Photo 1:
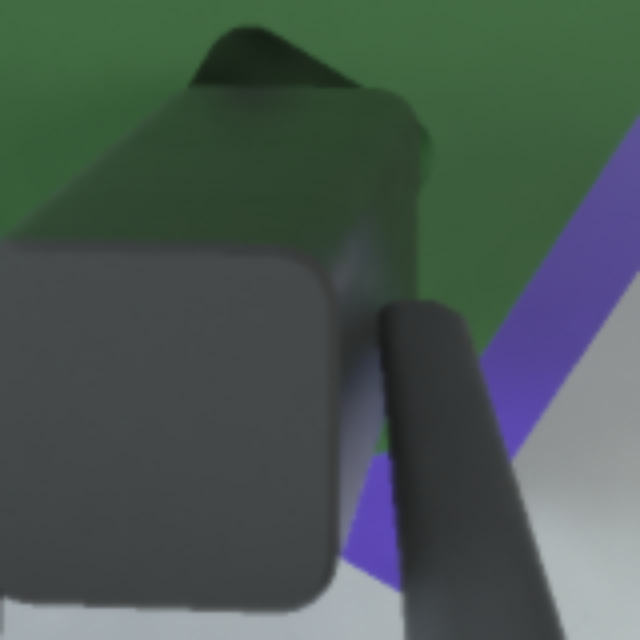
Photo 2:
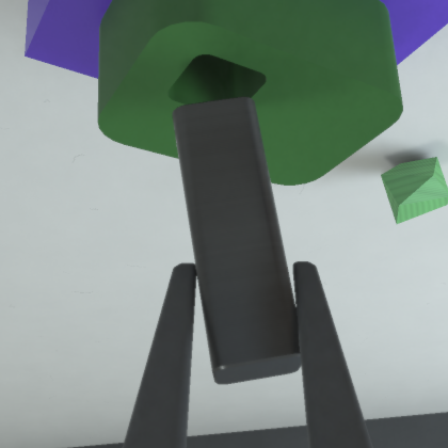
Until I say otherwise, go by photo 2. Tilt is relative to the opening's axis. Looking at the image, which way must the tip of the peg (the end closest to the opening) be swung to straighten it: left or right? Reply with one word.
right
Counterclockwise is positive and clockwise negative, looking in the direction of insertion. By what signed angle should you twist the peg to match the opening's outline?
-32°
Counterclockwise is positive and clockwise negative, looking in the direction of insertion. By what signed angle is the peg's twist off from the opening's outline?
+32°
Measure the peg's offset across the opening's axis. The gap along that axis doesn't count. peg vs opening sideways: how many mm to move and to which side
1 mm, right
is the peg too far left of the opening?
yes
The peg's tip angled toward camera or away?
toward
